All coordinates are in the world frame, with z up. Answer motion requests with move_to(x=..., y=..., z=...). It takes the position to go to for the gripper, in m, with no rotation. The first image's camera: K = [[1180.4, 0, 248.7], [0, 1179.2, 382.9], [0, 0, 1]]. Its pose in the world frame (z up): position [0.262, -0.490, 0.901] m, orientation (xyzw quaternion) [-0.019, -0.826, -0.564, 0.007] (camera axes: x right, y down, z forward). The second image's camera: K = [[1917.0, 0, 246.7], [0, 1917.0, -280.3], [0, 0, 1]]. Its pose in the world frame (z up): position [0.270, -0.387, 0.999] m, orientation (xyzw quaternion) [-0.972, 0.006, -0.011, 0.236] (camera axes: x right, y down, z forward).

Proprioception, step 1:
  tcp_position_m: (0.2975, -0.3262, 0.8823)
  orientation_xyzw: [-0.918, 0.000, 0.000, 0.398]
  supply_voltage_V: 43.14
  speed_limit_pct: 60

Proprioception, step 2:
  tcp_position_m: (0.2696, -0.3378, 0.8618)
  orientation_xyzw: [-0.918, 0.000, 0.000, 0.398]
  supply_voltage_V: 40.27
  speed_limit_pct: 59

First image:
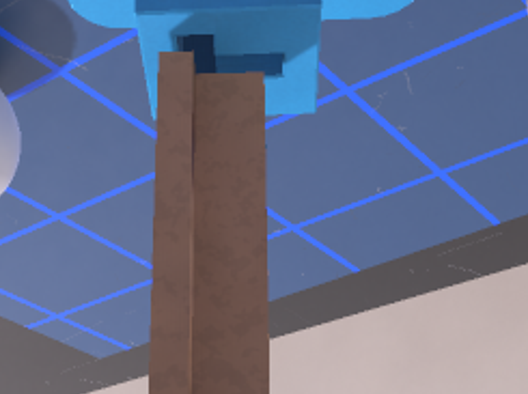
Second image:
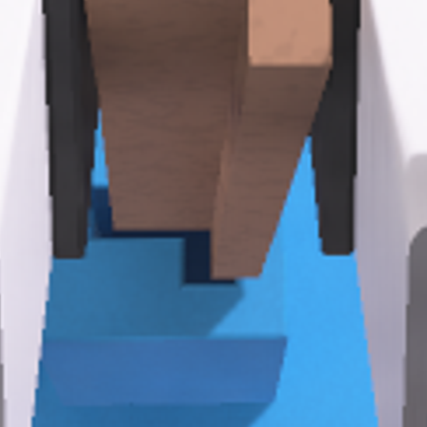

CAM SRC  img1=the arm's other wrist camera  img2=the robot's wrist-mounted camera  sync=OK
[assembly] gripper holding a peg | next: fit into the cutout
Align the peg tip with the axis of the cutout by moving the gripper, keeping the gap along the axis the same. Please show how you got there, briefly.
Now at (0.2696, -0.3378, 0.8618)
Move by (-0.0028, -0.0001, 0.0000)
x: 0.2696 - 0.0028 = 0.2668
y: -0.3378 - 0.0001 = -0.3379
z: 0.8618 + 0.0000 = 0.8618
So: move_to(x=0.2668, y=-0.3379, z=0.8618)

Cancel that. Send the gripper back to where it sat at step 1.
move_to(x=0.2975, y=-0.3262, z=0.8823)
